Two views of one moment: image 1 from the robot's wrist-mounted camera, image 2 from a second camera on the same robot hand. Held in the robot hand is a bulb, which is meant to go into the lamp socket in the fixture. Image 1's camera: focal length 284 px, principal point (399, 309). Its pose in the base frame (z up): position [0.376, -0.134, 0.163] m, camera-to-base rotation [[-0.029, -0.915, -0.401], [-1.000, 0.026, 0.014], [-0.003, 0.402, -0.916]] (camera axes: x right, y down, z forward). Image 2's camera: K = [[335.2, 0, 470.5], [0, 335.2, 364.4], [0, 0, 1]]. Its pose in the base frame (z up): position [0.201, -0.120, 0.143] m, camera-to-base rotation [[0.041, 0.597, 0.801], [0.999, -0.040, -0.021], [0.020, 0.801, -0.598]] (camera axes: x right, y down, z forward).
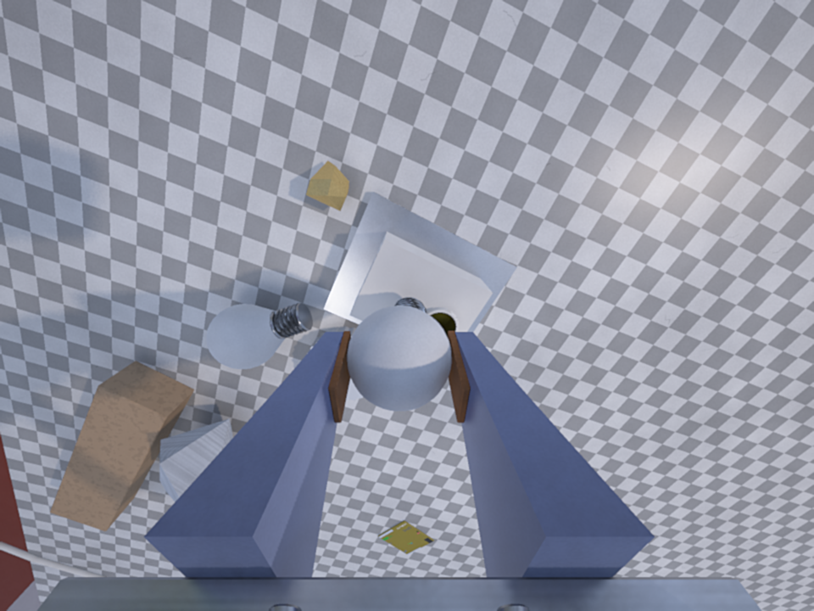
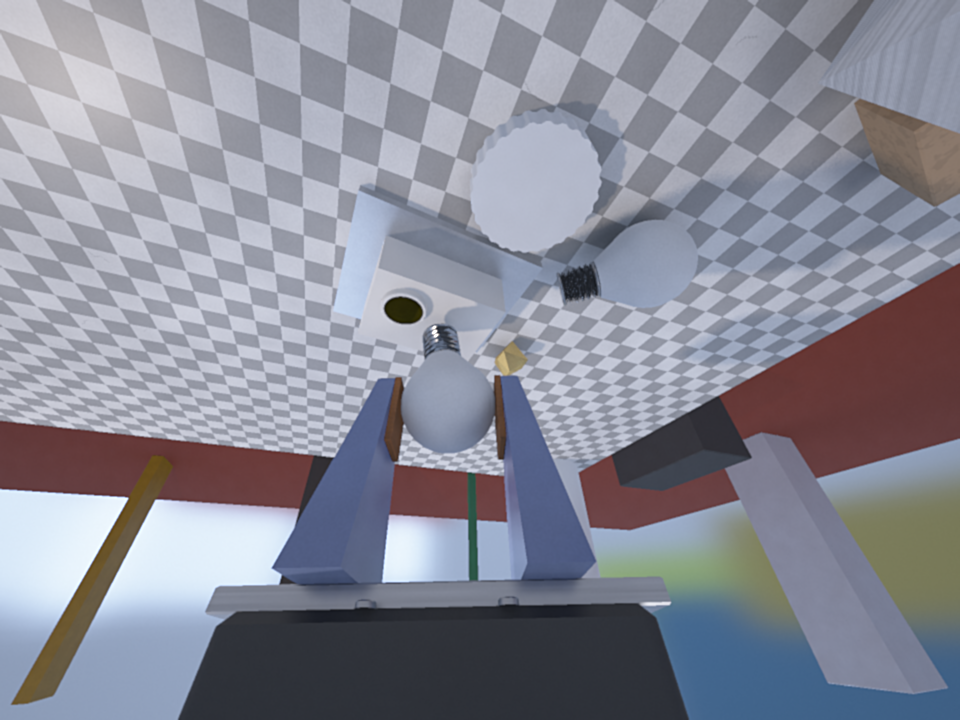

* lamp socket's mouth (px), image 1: (439, 327)
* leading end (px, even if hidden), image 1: (409, 312)
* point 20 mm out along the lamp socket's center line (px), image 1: (444, 348)
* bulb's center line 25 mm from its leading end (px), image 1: (403, 337)
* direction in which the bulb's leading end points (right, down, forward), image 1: [0.13, -0.41, 0.90]
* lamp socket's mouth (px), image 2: (403, 311)
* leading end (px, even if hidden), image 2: (440, 335)
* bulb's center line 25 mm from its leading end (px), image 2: (445, 377)
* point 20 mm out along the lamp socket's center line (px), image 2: (398, 344)
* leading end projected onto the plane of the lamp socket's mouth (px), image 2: (440, 327)
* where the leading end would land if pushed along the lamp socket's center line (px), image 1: (409, 308)
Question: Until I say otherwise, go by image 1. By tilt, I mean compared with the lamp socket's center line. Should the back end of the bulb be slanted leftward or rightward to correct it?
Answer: It should be slanted rightward.
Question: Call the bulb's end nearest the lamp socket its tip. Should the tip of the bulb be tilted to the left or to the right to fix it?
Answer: The tip should be tilted to the left.
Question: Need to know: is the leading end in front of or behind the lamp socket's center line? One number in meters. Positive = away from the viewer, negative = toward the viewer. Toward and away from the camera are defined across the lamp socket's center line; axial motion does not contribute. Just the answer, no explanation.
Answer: -0.014
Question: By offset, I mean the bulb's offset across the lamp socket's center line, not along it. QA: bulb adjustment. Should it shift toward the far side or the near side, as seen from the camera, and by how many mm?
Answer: Far side, 14 mm
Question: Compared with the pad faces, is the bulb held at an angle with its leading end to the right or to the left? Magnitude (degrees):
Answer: 7° right
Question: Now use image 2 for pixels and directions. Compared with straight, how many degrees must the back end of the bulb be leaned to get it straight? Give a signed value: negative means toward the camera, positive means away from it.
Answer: +2°
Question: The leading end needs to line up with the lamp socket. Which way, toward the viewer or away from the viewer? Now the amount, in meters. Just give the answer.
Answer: 0.008 m toward
